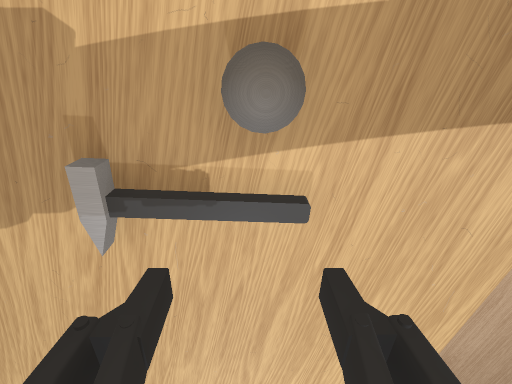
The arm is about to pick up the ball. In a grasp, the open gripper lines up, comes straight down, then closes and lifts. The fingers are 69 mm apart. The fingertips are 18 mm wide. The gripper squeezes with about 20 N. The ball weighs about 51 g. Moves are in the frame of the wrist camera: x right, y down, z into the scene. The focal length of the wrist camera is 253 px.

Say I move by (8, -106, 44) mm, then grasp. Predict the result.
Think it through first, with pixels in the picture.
Open fingertips: (206, 89) and (315, 92)
Their height above the table: 33 mm
Way in: clear.
The fingers overlap it by 22 mm from their tips.
Width at the pads: 53 mm
Once gripped, the pads press on it about 10° from head-on.
Weight: about 51 g
Center of mass: (263, 90), 1 mm horizontally from the middle of where it's gripped
The pads can hold that.
Answer: It's held firmly, and lifts cleanly.
